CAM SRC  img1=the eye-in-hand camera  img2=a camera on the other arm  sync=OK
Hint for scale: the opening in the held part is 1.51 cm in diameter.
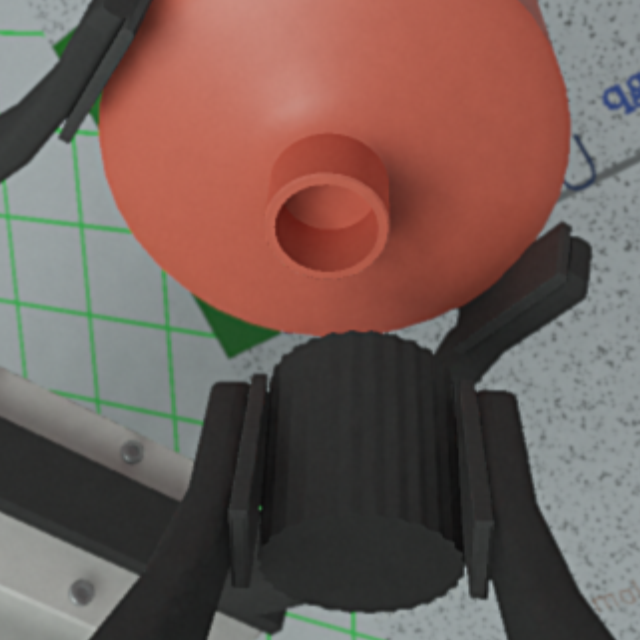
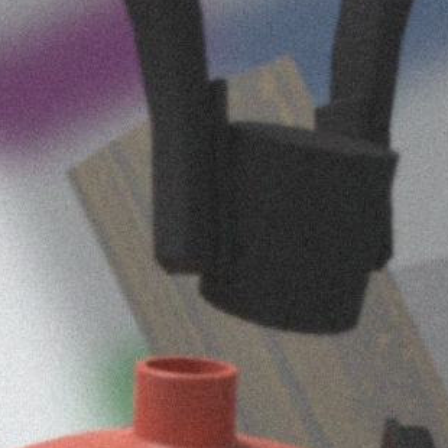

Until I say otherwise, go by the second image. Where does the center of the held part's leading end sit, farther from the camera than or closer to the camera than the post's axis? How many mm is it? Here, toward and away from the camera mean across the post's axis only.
8.9 mm closer
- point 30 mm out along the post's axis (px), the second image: x=197, y=143
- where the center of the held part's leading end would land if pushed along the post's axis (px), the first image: x=361, y=329
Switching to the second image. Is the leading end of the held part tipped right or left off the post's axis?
left
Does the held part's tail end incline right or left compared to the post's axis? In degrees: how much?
8° right
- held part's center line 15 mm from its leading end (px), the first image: x=360, y=513
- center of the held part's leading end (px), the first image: x=361, y=387
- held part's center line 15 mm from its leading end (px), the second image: x=303, y=185
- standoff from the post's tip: 10.1 mm
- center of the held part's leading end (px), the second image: x=276, y=303
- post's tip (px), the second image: x=186, y=365
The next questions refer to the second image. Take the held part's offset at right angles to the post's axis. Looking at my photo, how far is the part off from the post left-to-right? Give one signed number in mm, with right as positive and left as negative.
+11.1 mm
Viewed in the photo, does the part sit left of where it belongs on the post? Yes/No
No
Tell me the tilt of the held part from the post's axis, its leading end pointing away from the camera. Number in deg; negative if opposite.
11
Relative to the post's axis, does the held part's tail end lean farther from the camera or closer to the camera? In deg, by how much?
11° closer
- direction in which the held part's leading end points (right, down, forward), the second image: [-0.16, 0.95, 0.27]
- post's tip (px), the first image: x=326, y=229
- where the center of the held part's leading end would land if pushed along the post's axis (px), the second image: x=272, y=385
